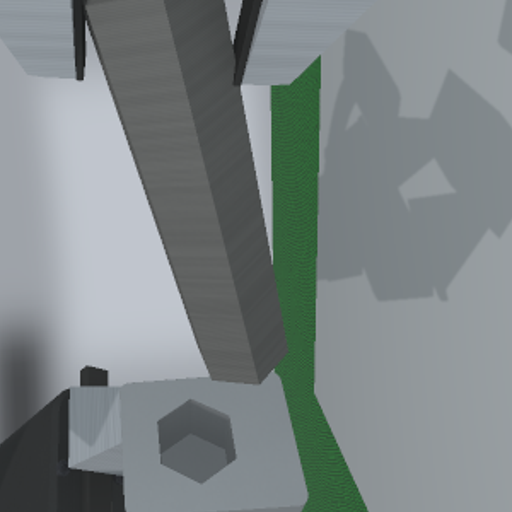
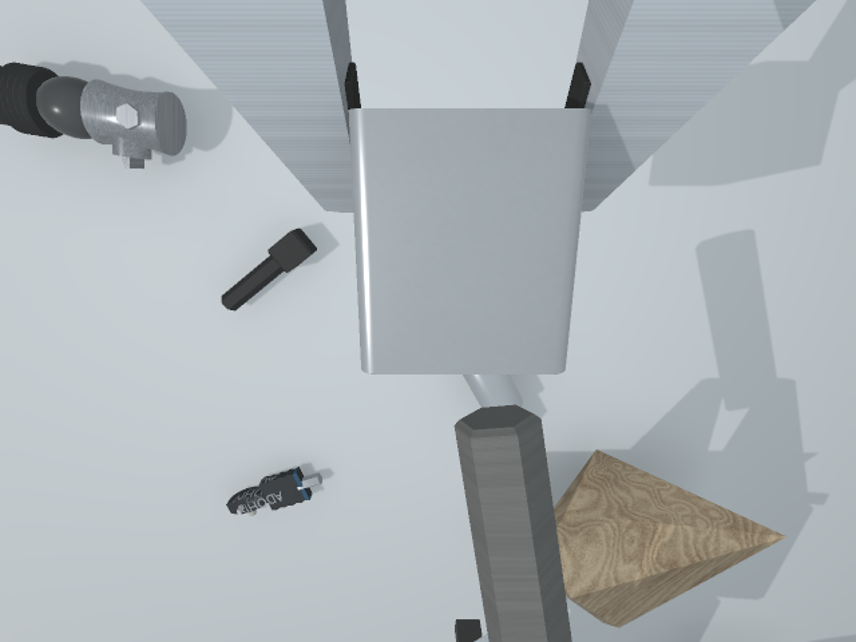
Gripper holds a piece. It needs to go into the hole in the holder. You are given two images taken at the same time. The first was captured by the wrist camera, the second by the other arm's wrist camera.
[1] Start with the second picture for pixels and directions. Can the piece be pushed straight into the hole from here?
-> No. Tilt the piece's back end 10.5° left and 10.2° away from the camera, pivoting on its tip. Twist it 11.9° clockwise, as seen from its back end. Shift the piece 7.6 mm left and 11.2 mm toward the camera. Then guide it straight in.
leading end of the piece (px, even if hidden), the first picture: (242, 351)
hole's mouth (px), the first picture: (195, 439)
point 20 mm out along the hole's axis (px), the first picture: (196, 401)
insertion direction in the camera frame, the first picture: [0.09, 0.65, 0.76]
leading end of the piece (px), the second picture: (495, 416)
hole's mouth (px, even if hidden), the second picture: (458, 335)
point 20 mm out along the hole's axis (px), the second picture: (455, 436)
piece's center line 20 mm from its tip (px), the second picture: (509, 506)
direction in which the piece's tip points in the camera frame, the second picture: [-0.16, -0.98, -0.11]
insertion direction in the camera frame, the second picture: [0.00, -0.95, -0.31]
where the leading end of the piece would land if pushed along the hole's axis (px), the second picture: (500, 317)
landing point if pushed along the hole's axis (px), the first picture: (235, 396)
